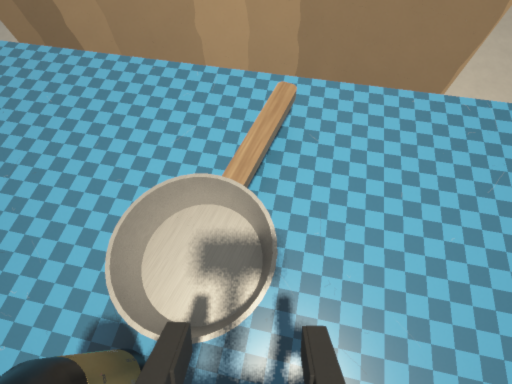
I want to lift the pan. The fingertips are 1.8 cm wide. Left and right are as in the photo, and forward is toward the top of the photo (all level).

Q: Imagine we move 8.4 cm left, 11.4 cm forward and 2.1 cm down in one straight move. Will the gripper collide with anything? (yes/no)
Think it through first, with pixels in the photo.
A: Path of the gripper's tip: (246, 338) to (138, 167)
Height above the table: 9.9 cm to 7.8 cm
Nothing is in the way.
Answer: no
